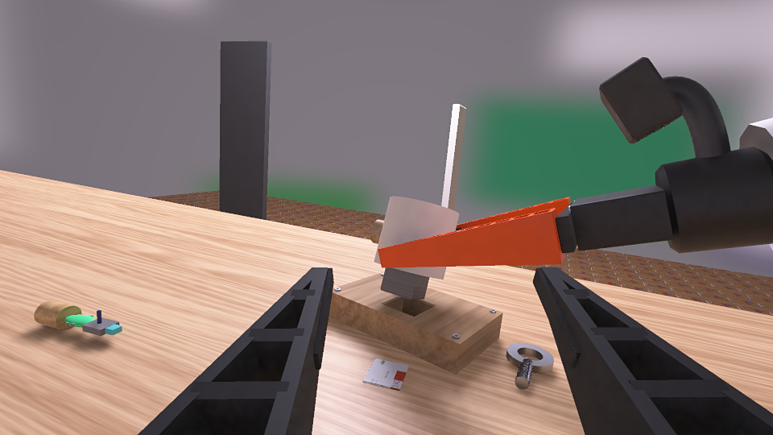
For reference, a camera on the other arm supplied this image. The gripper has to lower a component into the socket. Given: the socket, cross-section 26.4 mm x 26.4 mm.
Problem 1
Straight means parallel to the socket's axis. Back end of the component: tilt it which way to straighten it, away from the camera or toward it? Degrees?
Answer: Toward the camera, 15°
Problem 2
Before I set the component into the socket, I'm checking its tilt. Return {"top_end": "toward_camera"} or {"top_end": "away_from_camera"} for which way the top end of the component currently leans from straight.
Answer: {"top_end": "away_from_camera"}
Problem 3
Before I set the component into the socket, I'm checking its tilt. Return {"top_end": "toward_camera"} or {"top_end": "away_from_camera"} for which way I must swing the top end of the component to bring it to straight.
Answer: {"top_end": "toward_camera"}
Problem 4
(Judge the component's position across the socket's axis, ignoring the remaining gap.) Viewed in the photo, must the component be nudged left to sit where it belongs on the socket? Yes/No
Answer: No
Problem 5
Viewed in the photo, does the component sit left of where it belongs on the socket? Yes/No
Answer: Yes
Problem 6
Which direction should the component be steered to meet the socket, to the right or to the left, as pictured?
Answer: It should be steered to the right.
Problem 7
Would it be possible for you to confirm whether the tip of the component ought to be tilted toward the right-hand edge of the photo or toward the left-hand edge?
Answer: It ought to be tilted toward the right-hand edge.
